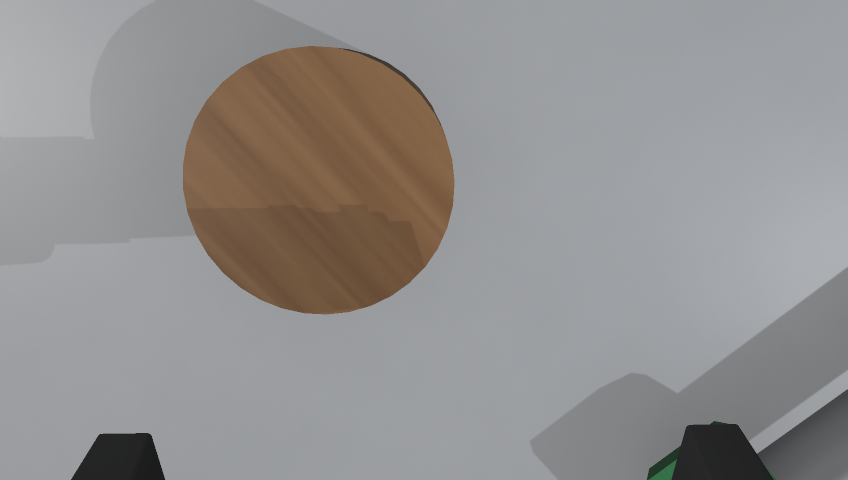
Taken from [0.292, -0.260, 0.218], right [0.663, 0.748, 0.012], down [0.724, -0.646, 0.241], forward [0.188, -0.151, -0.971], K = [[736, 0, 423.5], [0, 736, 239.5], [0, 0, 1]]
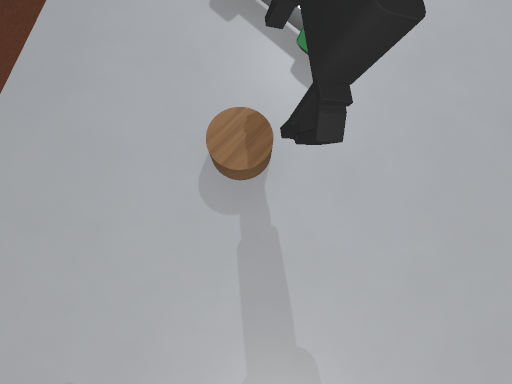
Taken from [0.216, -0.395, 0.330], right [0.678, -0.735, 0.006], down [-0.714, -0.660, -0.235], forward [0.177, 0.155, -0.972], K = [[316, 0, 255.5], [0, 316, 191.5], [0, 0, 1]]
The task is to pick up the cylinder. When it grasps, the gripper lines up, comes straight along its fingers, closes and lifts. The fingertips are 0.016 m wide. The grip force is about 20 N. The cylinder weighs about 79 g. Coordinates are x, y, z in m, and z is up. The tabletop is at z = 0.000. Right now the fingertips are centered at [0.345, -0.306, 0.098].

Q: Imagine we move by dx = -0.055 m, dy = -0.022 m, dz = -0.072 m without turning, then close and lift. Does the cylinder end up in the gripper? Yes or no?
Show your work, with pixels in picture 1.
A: Open fingertips: [42, 229] and [395, 225]
Their height above the table: 0.027 m
Way in: a finger hits the cylinder at [412, 279].
Answer: No

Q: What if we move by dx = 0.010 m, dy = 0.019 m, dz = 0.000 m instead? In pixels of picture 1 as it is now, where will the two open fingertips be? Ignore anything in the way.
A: [275, 435] and [796, 427]

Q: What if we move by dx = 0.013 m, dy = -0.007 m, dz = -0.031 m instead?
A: [224, 447] and [639, 440]
